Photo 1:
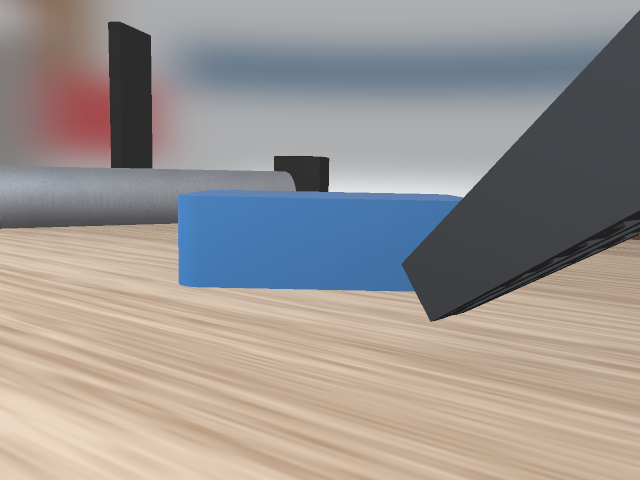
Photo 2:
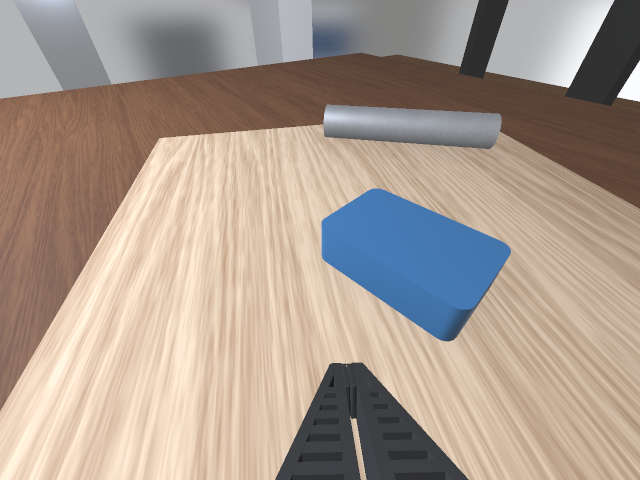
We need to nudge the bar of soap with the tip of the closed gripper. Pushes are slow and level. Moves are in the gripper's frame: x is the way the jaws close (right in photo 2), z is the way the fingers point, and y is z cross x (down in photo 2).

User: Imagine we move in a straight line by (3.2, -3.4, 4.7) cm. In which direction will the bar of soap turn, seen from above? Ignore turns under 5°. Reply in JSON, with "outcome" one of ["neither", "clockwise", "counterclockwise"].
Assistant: {"outcome": "neither"}

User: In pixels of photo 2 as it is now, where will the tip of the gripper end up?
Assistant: (394, 269)
